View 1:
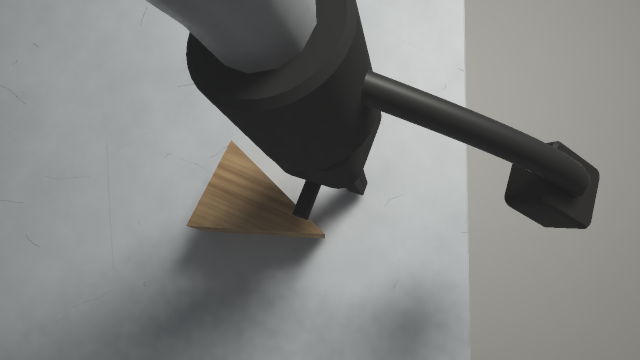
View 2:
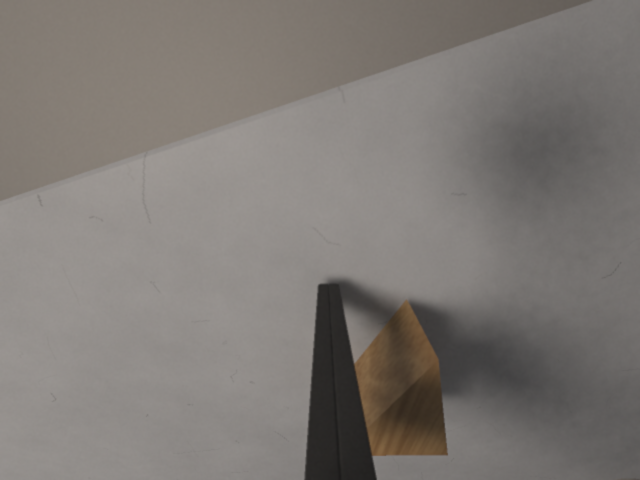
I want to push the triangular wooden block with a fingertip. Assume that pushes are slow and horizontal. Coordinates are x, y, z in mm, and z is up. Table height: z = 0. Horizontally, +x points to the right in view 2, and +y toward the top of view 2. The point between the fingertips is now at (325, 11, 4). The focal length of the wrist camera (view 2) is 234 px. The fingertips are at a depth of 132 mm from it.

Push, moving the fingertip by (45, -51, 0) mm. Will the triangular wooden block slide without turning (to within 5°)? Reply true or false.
false
